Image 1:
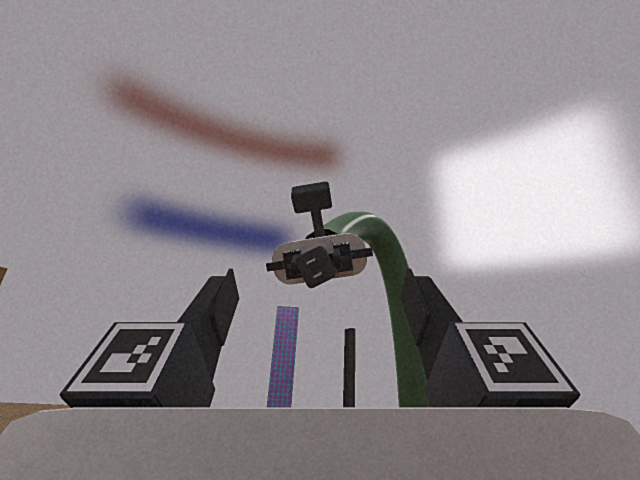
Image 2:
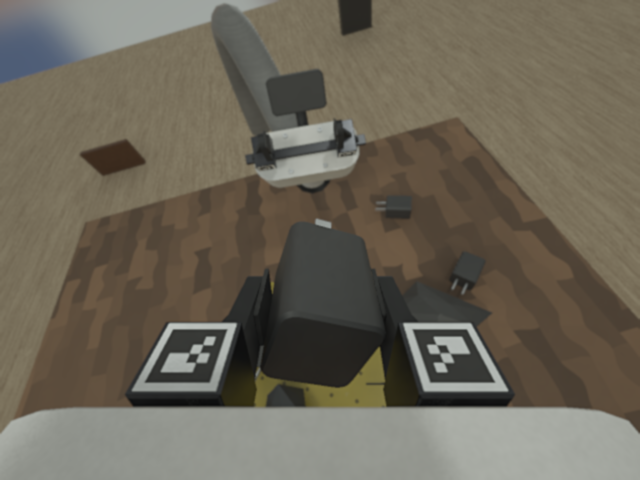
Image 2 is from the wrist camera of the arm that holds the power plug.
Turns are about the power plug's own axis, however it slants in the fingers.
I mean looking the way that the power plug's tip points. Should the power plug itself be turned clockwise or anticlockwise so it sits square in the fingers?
anticlockwise
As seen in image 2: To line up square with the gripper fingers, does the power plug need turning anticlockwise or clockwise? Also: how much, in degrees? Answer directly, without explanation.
18 degrees anticlockwise
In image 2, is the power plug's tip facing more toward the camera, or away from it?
away
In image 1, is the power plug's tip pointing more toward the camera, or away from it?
toward
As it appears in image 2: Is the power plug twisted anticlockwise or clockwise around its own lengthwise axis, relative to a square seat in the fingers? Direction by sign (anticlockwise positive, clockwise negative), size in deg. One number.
-18
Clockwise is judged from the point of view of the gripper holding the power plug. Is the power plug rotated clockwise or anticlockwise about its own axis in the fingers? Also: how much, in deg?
18 degrees clockwise
